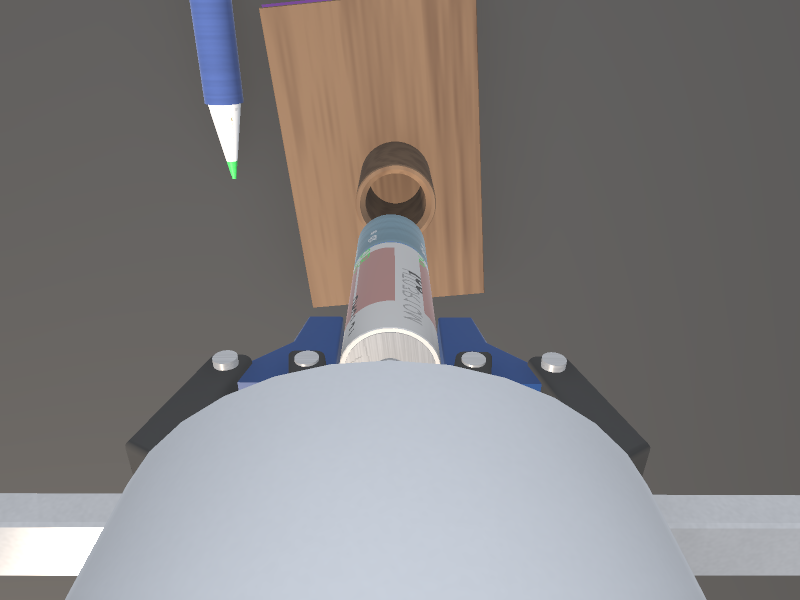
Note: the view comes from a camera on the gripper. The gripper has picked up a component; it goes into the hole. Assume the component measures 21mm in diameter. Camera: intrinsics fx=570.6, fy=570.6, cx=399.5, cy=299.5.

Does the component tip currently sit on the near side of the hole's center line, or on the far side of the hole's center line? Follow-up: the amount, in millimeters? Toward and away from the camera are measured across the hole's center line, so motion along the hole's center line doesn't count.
far side, 1.4 mm
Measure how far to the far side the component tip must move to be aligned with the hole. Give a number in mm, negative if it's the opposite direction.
-1.4
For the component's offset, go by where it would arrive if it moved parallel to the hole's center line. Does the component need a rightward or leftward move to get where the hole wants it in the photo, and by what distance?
Rightward, 1.6 mm
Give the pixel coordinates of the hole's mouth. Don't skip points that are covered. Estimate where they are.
(395, 204)
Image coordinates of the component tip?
(391, 246)
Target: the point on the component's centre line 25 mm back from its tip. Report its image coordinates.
(391, 279)
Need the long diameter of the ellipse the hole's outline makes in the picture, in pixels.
61 px
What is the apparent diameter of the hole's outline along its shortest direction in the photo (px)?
58 px
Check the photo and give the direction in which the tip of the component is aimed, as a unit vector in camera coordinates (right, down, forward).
[-0.01, -0.45, 0.89]
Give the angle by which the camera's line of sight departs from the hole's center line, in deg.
17 degrees
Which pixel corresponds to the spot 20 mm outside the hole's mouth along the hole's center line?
(396, 222)
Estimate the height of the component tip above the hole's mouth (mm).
37.8 mm
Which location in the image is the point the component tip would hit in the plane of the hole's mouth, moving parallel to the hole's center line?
(391, 208)
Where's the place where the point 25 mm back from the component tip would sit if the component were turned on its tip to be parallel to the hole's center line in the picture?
(391, 279)
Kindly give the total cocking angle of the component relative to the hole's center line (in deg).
0 degrees
